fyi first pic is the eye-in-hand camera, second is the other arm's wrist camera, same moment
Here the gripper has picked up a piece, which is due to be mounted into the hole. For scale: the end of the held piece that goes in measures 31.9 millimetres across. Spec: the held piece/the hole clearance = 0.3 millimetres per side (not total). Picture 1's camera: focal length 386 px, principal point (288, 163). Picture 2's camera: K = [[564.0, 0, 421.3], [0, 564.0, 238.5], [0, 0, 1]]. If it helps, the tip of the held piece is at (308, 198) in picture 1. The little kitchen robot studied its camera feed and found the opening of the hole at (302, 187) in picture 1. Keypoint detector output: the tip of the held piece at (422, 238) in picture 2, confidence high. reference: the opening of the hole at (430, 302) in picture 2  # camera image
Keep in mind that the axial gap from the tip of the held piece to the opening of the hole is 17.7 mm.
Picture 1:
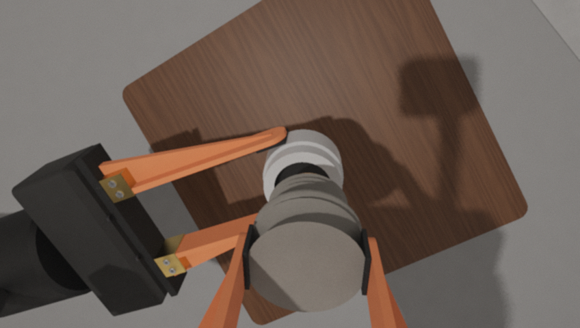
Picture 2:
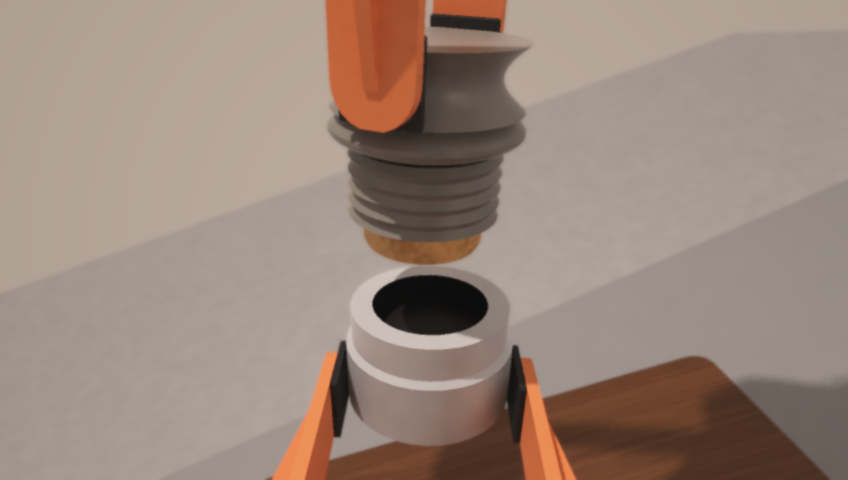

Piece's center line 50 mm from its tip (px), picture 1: (306, 266)
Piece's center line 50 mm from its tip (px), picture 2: (430, 46)
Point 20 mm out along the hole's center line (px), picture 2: (431, 237)
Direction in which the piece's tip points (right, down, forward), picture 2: [-0.04, 0.90, 0.44]
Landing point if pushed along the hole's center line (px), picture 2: (421, 294)
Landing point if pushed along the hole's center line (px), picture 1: (308, 181)

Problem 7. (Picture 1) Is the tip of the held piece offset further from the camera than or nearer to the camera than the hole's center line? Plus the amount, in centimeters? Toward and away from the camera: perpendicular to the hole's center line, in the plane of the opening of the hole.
Nearer, 0.40 cm

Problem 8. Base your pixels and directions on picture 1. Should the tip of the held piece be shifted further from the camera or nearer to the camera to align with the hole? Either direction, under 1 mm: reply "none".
Further

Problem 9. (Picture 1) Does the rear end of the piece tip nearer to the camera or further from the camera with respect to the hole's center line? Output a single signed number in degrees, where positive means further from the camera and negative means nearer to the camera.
+2

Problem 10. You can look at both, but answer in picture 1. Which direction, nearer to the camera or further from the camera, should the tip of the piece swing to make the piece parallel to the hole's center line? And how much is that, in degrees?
Further, 2 deg

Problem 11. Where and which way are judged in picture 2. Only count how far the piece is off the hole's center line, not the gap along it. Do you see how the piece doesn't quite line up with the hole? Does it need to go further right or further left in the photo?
It needs to go further right.

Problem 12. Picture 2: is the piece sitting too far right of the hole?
no
